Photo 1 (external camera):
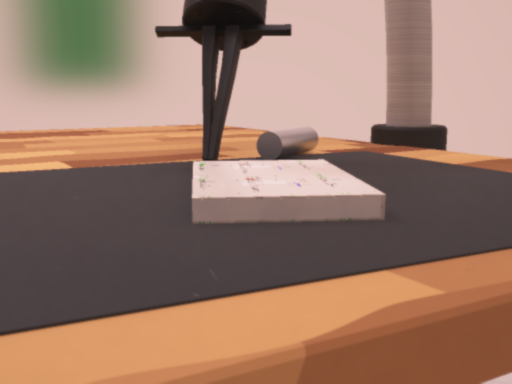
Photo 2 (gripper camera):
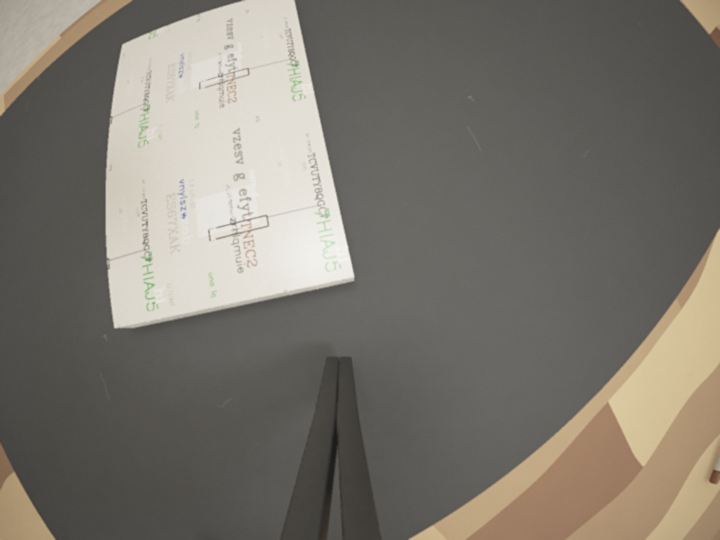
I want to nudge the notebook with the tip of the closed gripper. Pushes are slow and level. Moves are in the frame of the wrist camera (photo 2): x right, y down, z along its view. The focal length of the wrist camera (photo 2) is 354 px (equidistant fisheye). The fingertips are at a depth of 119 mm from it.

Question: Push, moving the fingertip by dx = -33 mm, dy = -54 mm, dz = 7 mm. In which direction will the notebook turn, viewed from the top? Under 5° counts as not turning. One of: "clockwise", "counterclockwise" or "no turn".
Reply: no turn
